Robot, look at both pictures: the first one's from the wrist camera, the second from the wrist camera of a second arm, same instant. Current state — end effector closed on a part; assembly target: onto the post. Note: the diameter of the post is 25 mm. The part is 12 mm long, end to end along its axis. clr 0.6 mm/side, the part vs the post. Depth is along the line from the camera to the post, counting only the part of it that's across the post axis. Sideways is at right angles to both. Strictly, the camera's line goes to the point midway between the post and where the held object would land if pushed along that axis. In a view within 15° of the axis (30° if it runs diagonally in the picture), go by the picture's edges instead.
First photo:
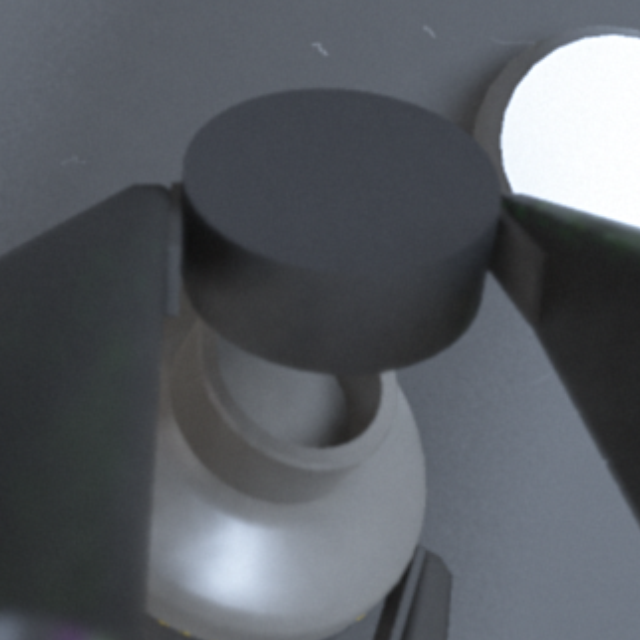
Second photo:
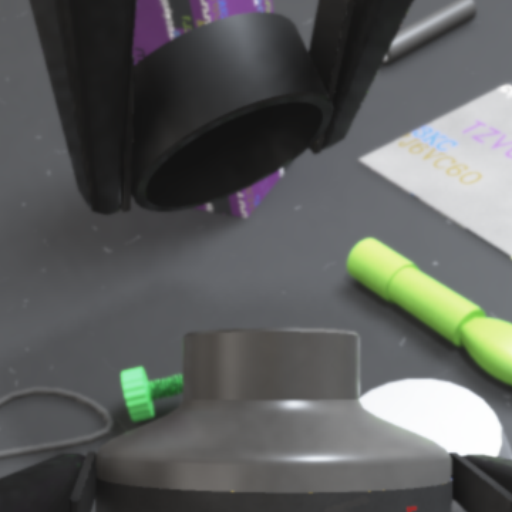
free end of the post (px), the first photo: (301, 365)
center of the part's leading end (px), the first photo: (330, 271)
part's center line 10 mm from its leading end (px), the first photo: (339, 188)
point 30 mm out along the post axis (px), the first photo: (425, 214)
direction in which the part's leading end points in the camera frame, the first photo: [-0.03, 0.83, 0.55]
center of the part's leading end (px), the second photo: (233, 158)
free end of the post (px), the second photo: (270, 334)
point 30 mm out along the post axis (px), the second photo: (270, 123)
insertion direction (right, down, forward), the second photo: [0.00, 1.00, 0.01]
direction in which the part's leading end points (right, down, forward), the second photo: [0.39, 0.91, -0.14]
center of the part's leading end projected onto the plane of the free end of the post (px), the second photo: (233, 330)
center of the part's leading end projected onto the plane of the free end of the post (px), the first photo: (240, 386)
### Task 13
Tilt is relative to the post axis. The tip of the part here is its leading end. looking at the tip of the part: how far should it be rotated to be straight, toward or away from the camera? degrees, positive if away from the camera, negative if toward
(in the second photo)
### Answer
+7°
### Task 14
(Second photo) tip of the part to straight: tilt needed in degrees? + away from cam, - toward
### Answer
+7°
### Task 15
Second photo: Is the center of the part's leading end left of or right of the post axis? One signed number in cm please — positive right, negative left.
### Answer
-0.51
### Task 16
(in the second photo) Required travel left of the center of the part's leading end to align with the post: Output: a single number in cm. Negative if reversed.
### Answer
-0.51
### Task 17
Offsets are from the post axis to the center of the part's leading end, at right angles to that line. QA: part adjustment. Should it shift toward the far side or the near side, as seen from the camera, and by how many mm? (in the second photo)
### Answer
Far side, 6.9 mm
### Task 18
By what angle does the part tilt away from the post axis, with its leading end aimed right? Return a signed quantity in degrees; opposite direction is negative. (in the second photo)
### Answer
23
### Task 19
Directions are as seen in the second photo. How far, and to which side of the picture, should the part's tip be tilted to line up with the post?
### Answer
23° to the left
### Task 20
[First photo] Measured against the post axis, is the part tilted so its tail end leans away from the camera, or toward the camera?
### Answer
away
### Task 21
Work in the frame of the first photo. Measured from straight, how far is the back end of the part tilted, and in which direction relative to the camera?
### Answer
2°, away from the camera
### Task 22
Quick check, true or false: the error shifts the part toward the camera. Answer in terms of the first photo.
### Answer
True
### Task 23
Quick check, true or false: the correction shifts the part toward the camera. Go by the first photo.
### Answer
False
